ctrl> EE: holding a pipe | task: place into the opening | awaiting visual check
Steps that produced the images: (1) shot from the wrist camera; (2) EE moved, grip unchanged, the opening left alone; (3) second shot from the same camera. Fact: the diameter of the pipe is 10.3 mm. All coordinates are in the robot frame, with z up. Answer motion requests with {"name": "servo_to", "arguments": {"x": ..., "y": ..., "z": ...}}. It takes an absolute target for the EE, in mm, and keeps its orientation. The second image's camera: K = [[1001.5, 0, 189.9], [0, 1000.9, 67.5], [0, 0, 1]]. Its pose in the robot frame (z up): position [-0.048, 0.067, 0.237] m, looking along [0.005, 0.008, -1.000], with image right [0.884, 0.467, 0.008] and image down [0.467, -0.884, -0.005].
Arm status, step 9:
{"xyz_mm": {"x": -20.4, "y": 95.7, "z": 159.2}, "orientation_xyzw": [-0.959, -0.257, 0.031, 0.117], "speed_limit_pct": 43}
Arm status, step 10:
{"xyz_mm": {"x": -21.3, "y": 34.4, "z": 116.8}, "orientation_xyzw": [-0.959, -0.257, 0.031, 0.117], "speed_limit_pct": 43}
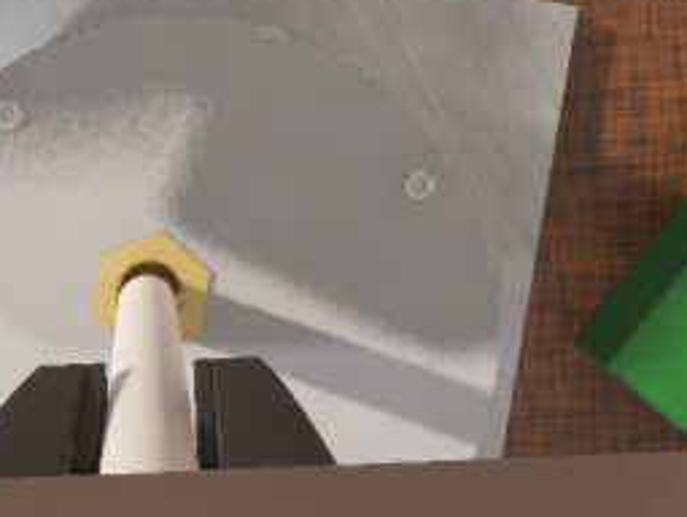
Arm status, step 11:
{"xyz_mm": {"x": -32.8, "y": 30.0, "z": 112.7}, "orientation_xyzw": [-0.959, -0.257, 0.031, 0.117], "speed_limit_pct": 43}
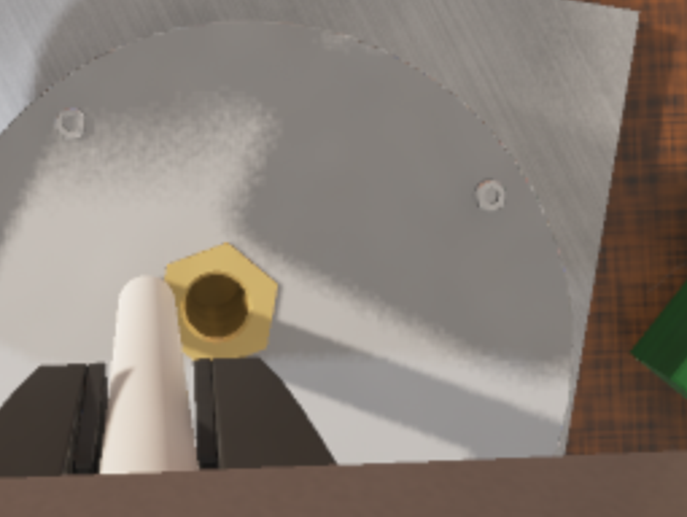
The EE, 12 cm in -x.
{"name": "servo_to", "arguments": {"x": -152.8, "y": 30.0, "z": 112.7}}

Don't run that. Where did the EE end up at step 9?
{"x": -20.4, "y": 95.7, "z": 159.2}
